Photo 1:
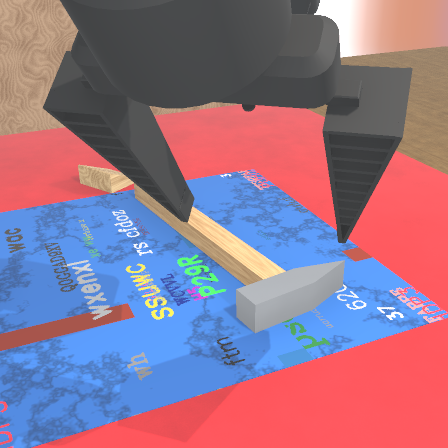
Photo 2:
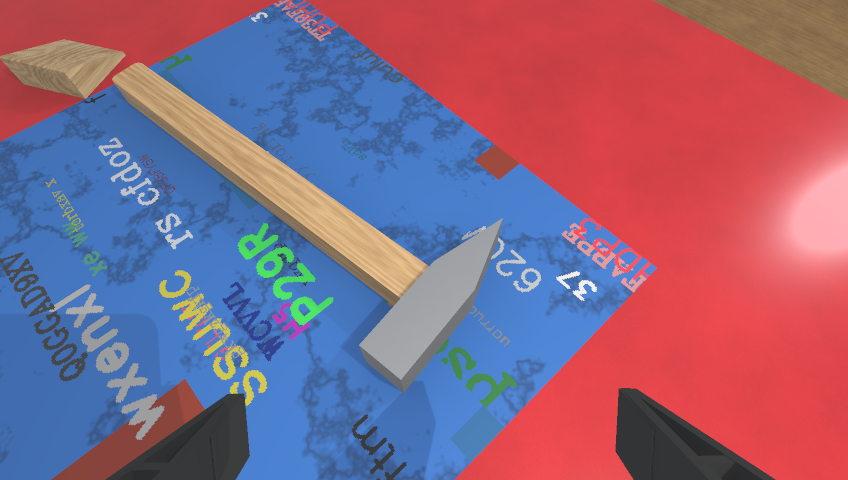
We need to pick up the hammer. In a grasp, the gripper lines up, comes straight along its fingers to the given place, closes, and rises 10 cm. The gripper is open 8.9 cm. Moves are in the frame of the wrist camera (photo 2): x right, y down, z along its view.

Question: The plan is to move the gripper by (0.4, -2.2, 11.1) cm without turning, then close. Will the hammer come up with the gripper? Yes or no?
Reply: No
